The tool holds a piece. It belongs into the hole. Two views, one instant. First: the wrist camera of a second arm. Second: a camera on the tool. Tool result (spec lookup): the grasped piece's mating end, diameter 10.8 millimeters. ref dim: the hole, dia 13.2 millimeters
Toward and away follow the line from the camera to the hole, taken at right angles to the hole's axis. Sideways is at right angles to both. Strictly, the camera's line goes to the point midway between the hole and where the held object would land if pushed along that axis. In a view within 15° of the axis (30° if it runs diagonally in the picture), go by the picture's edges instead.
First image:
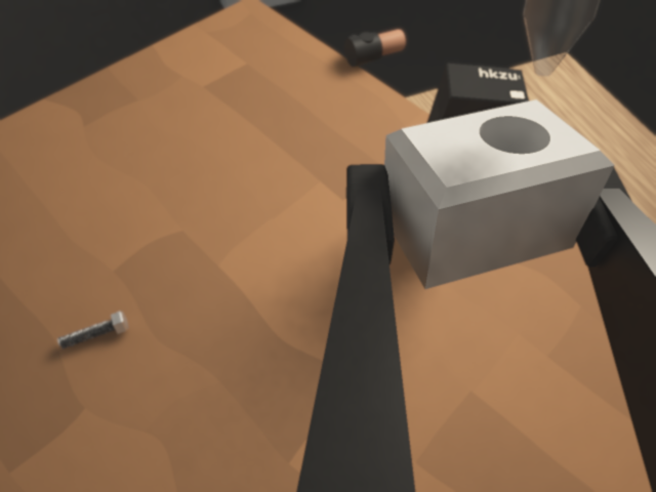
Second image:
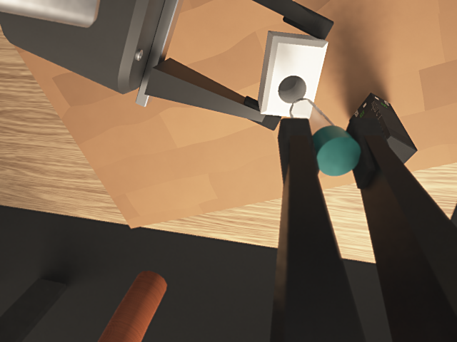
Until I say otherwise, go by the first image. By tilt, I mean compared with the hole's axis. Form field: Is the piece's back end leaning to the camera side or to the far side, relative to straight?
The back end leans 2° to the far side.
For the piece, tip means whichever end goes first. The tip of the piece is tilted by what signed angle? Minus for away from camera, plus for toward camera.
+2°
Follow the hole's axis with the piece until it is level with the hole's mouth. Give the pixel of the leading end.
(525, 129)
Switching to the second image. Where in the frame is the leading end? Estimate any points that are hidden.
(296, 103)
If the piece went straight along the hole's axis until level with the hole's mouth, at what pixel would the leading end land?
(292, 96)
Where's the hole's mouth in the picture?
(292, 89)
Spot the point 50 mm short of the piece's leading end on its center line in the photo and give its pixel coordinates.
(336, 154)
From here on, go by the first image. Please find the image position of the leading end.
(543, 73)
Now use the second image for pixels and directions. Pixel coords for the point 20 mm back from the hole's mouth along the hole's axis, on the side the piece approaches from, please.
(300, 102)
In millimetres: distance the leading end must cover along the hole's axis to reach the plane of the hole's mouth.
11 mm
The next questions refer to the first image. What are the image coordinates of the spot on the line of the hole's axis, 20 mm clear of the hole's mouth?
(544, 27)
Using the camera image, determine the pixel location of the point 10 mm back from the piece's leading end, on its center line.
(558, 12)
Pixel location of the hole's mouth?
(514, 134)
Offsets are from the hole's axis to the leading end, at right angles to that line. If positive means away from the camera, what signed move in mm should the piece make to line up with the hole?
-2 mm
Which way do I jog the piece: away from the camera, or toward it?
toward
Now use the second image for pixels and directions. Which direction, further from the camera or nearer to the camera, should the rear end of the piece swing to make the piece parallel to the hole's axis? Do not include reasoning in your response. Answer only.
nearer
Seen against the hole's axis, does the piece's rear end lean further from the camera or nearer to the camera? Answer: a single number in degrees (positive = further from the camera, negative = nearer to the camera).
2
